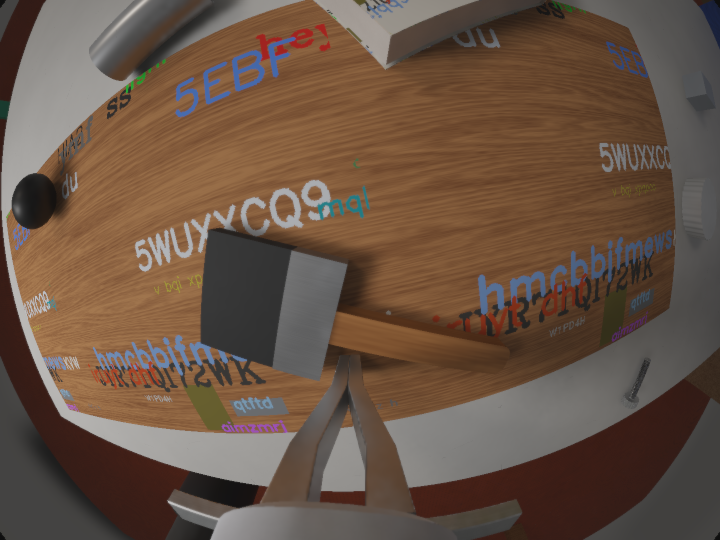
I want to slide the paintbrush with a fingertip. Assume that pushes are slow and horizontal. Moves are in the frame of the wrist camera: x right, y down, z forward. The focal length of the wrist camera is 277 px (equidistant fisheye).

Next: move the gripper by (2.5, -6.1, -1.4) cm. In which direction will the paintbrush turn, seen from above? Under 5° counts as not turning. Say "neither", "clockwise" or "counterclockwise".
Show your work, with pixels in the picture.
The push goes from (350, 366) to (402, 250).
In the picture, it goes mostly up.
The center of mass is at (319, 319).
The push's line passes right of the center of mass.
Pushing up, right of the center of mass, turns it counterclockwise.
Answer: counterclockwise
